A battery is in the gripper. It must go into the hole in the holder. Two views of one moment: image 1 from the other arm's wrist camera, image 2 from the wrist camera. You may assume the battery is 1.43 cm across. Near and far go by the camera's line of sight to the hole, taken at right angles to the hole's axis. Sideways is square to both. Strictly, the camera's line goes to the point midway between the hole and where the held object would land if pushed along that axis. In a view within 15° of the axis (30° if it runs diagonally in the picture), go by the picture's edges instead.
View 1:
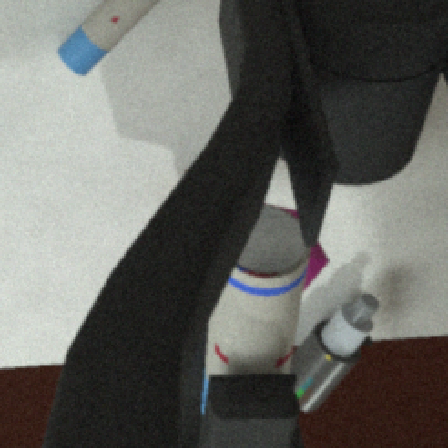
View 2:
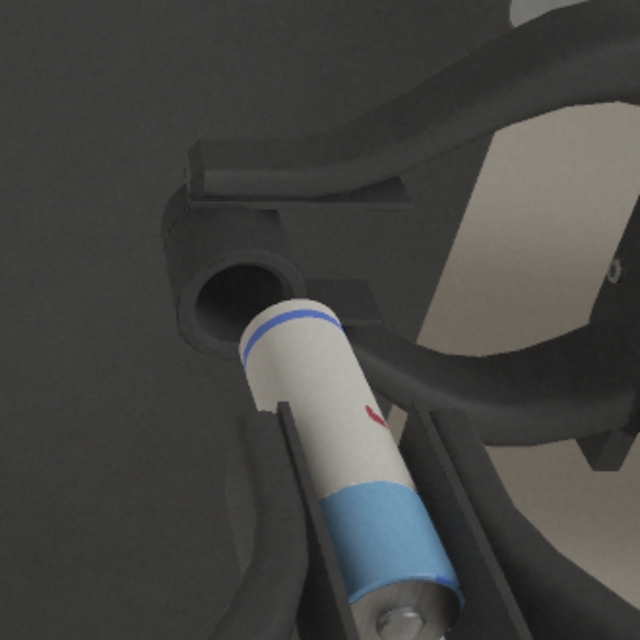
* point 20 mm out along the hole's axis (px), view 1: [314, 217]
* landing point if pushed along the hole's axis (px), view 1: [281, 143]
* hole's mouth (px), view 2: [241, 308]
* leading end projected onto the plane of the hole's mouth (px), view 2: [264, 263]
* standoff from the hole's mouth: 21.4 mm
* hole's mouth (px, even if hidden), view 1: [336, 128]
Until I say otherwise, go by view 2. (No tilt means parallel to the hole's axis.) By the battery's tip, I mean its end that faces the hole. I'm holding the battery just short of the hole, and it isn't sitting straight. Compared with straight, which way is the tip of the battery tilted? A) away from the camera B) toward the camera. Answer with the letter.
B
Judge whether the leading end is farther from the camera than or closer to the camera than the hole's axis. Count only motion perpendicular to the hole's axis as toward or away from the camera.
closer
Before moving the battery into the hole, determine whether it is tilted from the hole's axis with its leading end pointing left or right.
left
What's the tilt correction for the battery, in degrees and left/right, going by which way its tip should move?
2° right
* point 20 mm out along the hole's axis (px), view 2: [261, 382]
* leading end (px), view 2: [289, 340]
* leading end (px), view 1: [262, 238]
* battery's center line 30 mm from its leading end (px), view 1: [248, 351]
